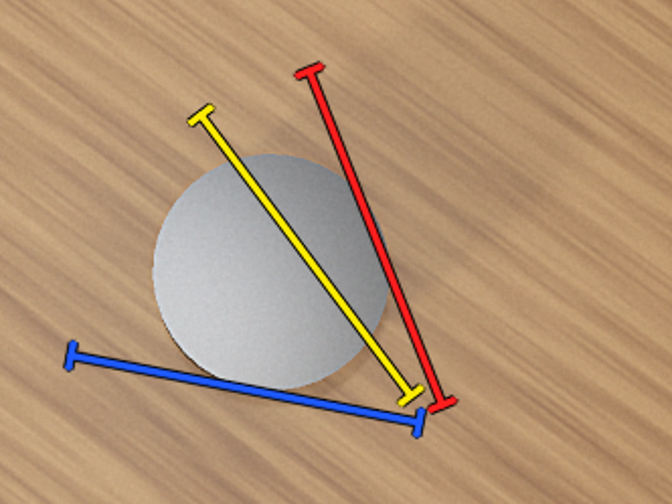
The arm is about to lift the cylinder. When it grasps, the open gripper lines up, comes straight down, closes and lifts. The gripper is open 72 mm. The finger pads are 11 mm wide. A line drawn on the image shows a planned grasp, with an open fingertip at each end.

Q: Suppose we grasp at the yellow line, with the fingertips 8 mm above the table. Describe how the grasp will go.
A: It's held firmly, and lifts cleanly.
